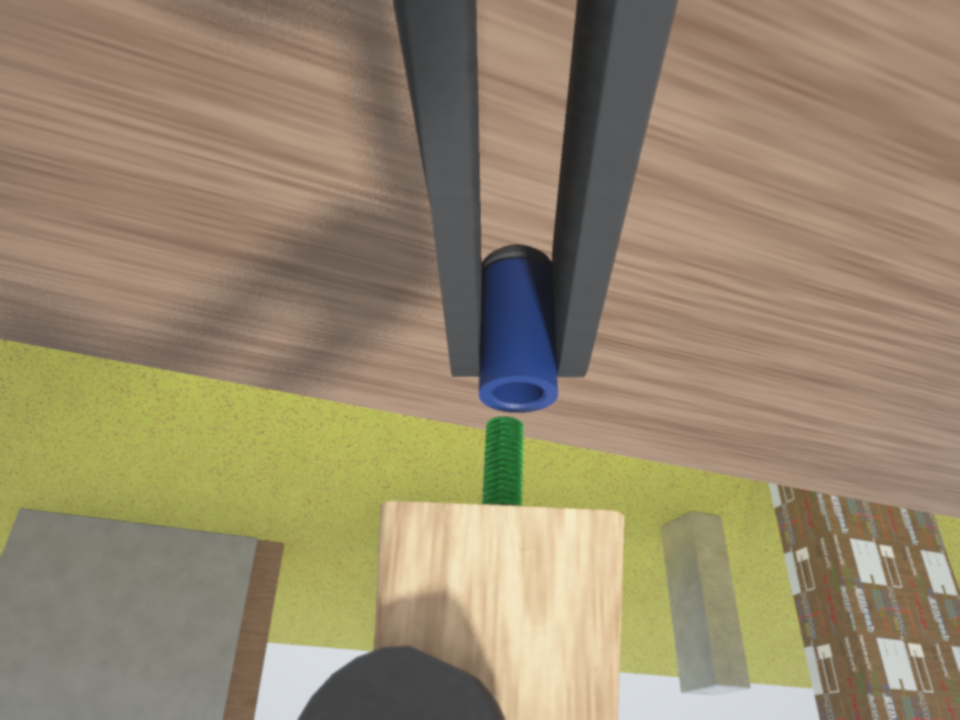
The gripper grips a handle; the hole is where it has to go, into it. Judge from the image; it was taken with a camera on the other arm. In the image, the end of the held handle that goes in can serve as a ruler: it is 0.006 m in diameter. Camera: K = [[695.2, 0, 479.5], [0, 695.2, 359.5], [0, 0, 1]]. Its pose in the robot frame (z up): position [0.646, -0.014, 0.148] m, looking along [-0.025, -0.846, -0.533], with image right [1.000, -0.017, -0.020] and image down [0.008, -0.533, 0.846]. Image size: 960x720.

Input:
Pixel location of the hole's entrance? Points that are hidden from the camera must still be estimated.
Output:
(518, 395)
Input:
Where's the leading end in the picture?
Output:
(504, 424)
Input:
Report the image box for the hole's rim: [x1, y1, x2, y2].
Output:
[493, 383, 543, 406]
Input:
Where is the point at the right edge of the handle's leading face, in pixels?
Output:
(524, 425)
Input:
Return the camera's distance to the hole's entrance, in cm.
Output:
9.9 cm
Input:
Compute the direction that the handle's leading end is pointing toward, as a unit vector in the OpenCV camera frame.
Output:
[0.05, -0.83, 0.56]
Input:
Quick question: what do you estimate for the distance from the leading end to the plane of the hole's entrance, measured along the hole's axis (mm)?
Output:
0.6 mm
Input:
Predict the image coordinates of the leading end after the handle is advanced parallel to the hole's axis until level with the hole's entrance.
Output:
(504, 421)
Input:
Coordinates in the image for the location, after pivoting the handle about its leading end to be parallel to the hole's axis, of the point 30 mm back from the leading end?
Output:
(505, 634)
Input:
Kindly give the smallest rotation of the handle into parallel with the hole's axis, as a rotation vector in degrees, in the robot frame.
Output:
[4, 2, 0]
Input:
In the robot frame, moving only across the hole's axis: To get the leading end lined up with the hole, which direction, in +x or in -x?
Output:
+x
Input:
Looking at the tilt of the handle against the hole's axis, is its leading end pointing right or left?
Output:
Right
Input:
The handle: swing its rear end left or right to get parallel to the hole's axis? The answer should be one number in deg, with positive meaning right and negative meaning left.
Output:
2
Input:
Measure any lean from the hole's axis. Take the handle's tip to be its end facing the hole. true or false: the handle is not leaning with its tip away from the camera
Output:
false
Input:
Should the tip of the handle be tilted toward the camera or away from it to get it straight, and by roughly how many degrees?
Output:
Toward the camera, 4°
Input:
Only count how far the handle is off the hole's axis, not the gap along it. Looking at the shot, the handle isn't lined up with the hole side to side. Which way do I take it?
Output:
Right
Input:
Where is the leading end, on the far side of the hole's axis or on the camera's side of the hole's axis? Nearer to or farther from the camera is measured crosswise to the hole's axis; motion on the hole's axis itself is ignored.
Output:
Far side
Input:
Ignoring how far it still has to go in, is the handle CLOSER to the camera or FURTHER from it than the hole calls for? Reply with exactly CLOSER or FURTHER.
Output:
FURTHER
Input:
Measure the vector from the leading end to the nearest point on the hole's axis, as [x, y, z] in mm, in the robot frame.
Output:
[1.8, 8.4, 0.2]
